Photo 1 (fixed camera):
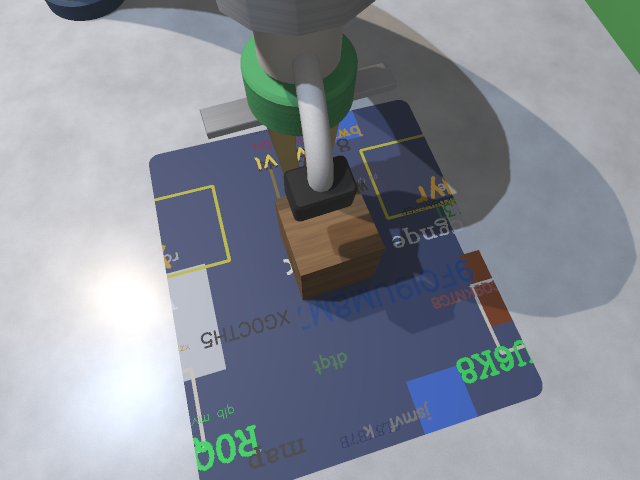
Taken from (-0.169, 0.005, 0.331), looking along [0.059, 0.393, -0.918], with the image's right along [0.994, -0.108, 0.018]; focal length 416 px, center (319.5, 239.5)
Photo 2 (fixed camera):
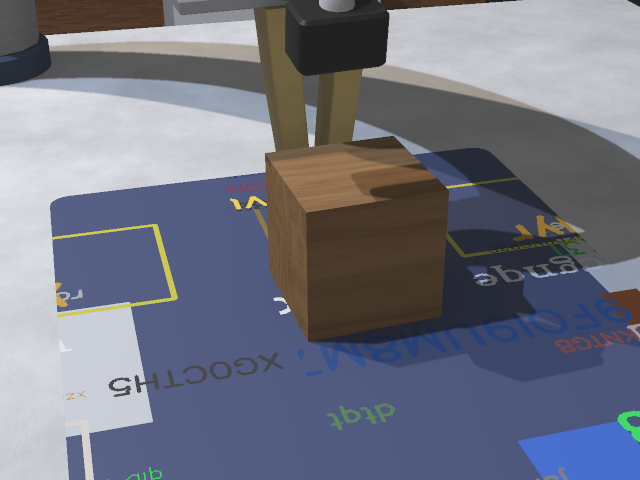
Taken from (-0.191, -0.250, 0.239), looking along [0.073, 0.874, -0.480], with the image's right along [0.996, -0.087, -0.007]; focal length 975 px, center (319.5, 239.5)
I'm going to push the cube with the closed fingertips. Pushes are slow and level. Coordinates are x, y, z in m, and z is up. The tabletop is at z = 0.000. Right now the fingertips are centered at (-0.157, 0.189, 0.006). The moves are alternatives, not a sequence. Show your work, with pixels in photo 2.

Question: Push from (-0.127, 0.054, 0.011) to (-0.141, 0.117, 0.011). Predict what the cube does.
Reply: Center of mass: (352, 234)
Path: (419, 372) to (362, 290)
Looking along the push, its line passes 0.001 m left of the center of mass.
That leaves almost no lever to turn it.
Answer: It slides along with almost no turn.

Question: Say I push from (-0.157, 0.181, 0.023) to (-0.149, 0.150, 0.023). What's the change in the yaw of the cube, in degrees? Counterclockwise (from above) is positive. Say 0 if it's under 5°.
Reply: Center of mass: (352, 234)
Path: (316, 203) to (336, 231)
Looking along the push, its line passes 0.001 m right of the center of mass.
That leaves almost no lever to turn it.
Answer: 0
